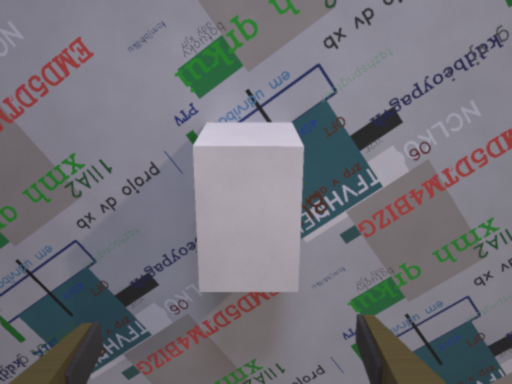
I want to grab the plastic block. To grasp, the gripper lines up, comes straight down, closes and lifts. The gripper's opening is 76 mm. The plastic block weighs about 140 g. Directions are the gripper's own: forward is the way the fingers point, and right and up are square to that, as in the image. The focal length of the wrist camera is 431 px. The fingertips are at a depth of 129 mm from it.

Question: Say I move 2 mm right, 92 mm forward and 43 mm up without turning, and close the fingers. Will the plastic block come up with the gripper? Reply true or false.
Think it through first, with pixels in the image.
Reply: Open fingertips: [158, 131] and [319, 127]
Their height above the table: 21 mm
Way in: clear.
The fingers overlap it by 34 mm from their tips.
Width at the pads: 44 mm
Once gripped, the pads press on it head-on.
Weight: about 140 g
Center of mass: [249, 201], 33 mm horizontally from the middle of where it's gripped
The pads can hold that.
Answer: true

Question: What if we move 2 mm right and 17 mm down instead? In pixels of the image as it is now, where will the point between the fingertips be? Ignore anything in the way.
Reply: [236, 377]

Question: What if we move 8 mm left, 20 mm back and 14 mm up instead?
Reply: [187, 336]

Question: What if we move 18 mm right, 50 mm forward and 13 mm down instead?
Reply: [278, 279]

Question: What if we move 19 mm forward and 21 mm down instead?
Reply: [234, 345]
